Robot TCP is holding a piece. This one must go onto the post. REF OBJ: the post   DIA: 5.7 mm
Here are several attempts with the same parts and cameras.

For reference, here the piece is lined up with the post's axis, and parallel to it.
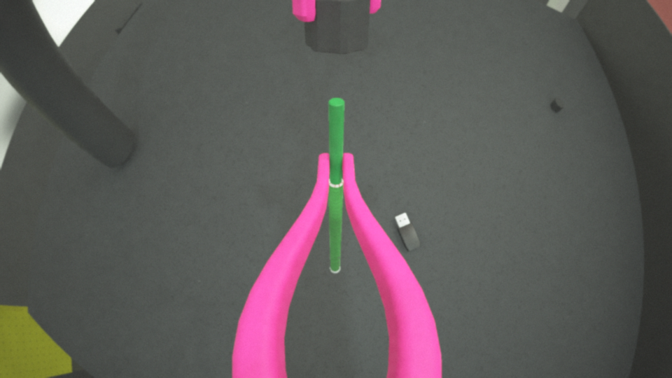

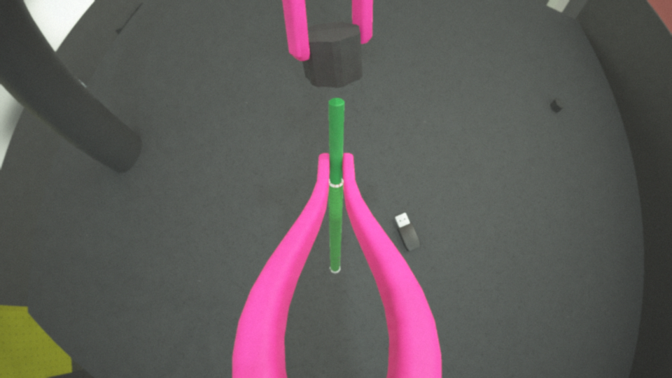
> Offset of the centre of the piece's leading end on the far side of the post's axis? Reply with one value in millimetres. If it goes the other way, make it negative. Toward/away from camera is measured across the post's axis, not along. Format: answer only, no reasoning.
1
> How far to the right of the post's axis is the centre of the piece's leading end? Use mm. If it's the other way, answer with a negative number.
-1
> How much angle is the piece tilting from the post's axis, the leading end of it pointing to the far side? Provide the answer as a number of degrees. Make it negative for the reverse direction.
4
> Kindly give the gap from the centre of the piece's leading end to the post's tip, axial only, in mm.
10
